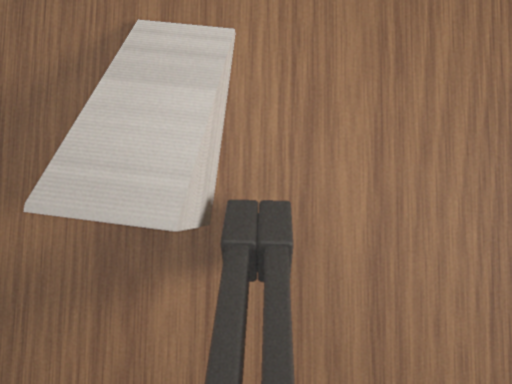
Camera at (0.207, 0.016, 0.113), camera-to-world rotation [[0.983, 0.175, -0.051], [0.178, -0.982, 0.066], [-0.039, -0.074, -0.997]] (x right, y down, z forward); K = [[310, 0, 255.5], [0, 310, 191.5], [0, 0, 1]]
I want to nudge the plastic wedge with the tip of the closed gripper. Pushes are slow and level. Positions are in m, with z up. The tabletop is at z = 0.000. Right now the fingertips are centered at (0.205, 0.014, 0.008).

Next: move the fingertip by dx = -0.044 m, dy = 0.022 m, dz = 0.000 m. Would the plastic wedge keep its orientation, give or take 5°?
No.

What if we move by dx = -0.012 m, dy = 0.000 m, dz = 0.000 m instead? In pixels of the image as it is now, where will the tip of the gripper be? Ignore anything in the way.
(225, 214)

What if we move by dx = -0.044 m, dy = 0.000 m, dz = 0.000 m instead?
(134, 197)
